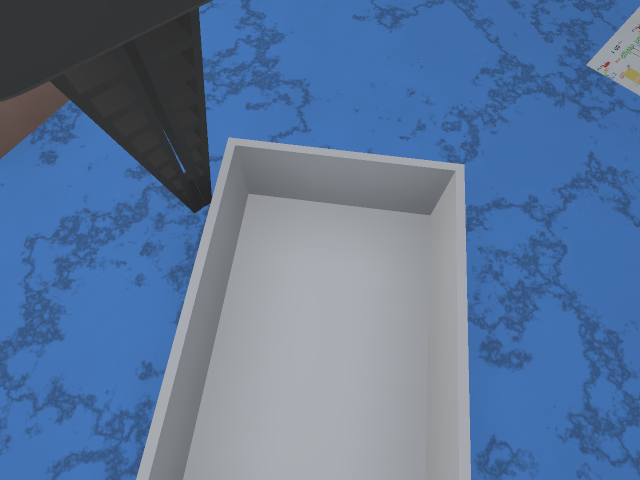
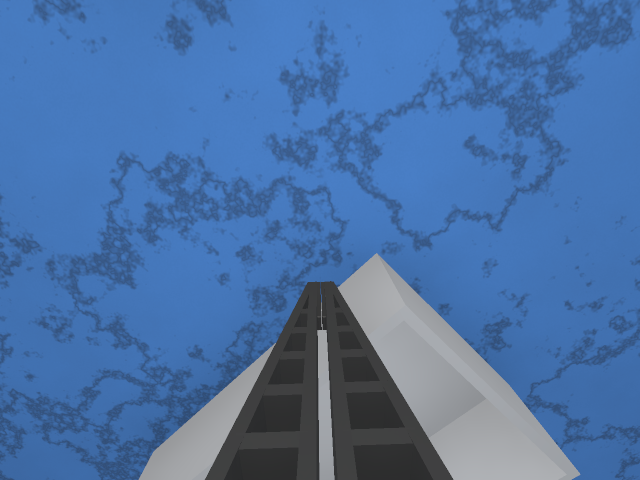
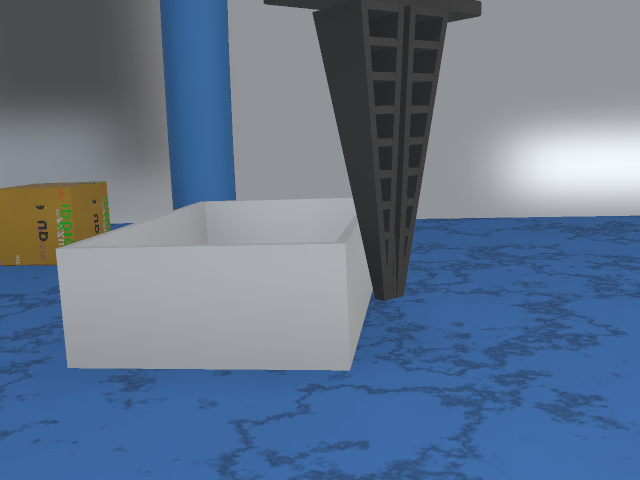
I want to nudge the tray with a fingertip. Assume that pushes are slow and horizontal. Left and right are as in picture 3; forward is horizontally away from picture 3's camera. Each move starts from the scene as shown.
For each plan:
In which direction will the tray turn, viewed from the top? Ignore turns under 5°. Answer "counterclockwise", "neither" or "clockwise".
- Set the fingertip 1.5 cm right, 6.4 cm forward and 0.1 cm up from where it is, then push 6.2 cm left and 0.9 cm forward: neither
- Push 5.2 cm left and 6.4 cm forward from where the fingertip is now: clockwise
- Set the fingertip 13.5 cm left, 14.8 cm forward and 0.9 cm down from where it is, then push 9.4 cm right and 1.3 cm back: clockwise
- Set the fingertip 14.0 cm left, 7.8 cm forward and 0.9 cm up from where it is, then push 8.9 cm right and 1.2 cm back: counterclockwise
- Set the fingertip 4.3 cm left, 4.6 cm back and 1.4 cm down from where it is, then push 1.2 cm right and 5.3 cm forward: counterclockwise
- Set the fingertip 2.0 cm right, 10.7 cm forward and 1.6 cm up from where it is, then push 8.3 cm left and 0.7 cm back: counterclockwise
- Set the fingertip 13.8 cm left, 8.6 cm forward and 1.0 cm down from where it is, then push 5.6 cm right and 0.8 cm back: neither
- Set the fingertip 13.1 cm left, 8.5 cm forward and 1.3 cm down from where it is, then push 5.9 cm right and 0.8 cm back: neither
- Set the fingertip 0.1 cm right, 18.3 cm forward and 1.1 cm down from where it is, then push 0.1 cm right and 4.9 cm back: clockwise
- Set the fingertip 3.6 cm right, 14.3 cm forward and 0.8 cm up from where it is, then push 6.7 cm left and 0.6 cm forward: counterclockwise
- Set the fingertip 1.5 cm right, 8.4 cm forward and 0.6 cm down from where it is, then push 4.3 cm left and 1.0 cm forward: counterclockwise
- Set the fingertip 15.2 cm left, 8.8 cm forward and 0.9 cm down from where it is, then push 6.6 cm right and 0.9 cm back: neither
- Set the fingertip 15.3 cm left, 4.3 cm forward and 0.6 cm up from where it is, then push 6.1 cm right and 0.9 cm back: counterclockwise
